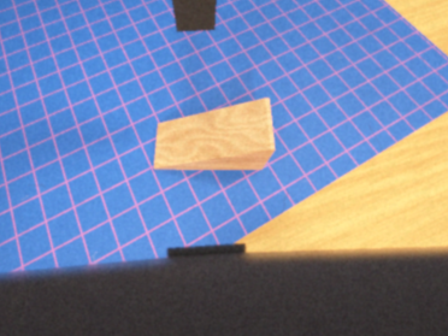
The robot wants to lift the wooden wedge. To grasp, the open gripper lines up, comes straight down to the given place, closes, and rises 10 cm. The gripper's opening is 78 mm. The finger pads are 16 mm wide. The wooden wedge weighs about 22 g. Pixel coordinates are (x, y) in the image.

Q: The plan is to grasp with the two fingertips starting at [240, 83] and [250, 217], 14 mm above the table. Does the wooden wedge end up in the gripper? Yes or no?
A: Yes
